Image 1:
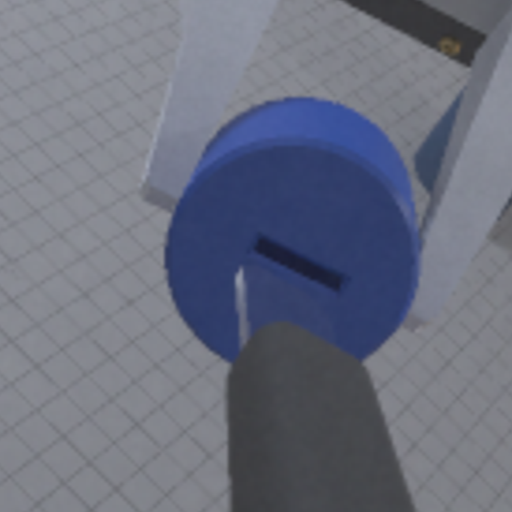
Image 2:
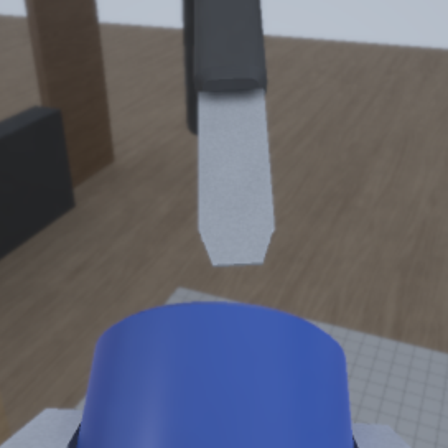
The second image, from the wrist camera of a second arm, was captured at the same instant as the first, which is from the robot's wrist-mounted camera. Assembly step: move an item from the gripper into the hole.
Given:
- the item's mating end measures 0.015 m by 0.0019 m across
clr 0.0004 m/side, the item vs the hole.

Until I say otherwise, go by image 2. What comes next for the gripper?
Tilt the item's tail end 4 degrees to the right and 6 degrees further from the camera, pivoting on its tip. Turn it 5 degrees anticlockwise, as seen from its tail end. Move the item 3.5 mm to the left and 2.1 mm further from the camera. Then guide it straight in.

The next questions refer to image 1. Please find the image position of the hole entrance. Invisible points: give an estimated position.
[298, 266]

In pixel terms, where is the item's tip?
[279, 281]

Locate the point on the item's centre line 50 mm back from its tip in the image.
[301, 398]

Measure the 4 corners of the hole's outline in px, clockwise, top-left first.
[259, 238], [344, 280], [336, 293], [252, 252]

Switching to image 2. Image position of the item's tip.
[237, 264]

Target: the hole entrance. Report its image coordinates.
[214, 357]

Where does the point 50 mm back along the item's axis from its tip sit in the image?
[230, 73]

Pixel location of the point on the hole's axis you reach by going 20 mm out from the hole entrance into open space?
[220, 261]

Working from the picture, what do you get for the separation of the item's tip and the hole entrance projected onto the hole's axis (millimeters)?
18.0 mm

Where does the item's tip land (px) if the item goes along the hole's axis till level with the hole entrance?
[234, 353]

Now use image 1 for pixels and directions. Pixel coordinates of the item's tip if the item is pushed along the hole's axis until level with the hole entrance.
[285, 246]
